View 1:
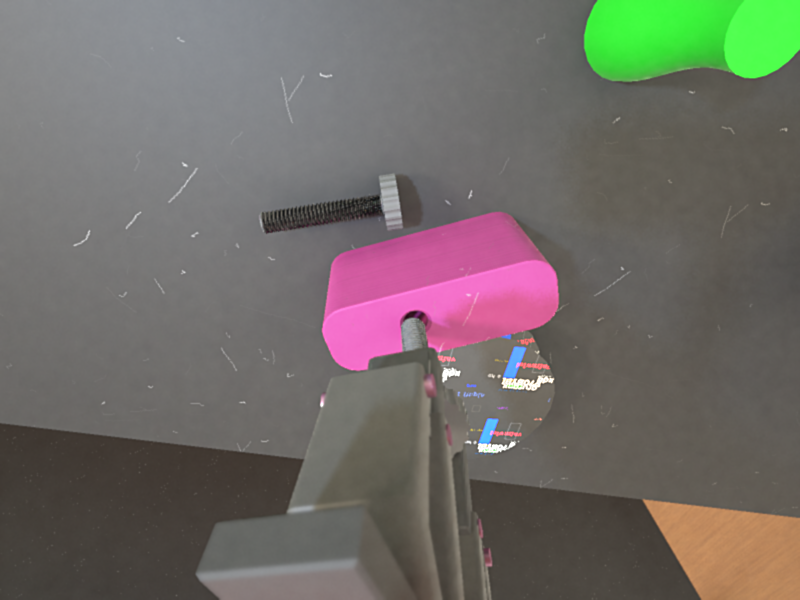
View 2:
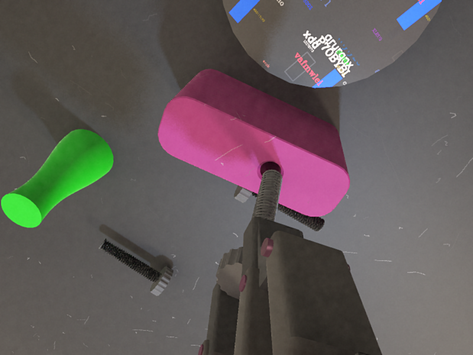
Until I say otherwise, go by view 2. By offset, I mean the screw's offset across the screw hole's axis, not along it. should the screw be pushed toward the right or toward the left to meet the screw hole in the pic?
toward the left
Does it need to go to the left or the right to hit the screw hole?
left
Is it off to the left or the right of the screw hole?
right
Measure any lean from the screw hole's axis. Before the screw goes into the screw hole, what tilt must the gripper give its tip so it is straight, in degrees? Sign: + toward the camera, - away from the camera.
-8.0°
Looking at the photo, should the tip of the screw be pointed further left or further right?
It should be pointed further left.
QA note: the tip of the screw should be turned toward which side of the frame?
Left
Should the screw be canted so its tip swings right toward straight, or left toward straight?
Left
